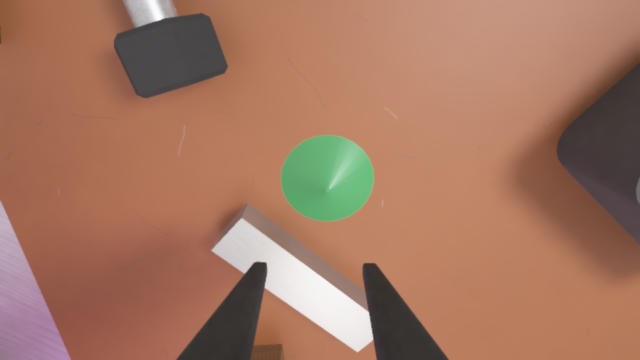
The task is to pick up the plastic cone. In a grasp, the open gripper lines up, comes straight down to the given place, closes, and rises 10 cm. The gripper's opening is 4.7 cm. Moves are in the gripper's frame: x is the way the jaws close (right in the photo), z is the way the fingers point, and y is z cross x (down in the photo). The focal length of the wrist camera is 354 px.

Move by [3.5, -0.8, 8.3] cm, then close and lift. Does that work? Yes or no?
No

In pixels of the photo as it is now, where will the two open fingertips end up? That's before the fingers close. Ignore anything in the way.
[332, 187] and [399, 187]
